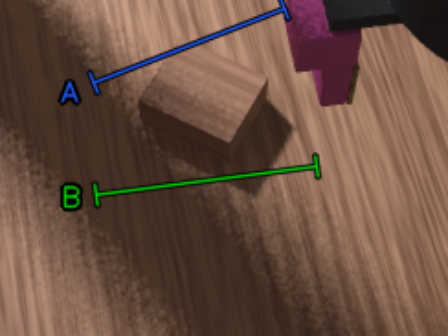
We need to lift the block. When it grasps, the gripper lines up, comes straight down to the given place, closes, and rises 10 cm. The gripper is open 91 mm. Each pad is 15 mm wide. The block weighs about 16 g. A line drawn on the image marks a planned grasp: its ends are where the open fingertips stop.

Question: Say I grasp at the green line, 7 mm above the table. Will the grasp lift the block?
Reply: No
